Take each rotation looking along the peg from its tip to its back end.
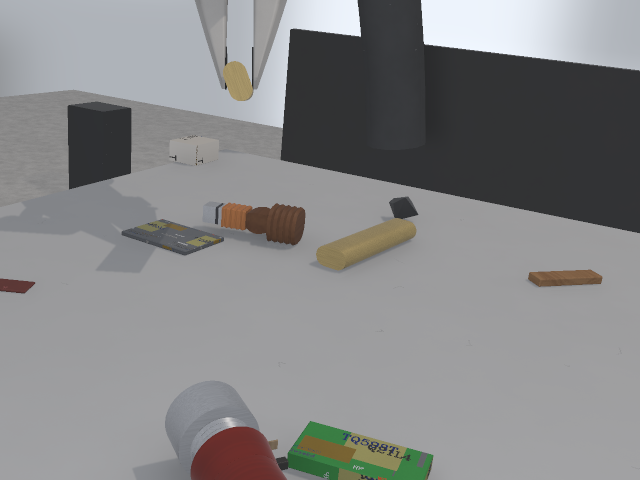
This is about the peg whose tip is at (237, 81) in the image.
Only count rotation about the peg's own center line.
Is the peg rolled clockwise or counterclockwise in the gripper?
counterclockwise
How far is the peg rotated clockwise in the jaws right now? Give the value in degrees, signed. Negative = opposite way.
-20
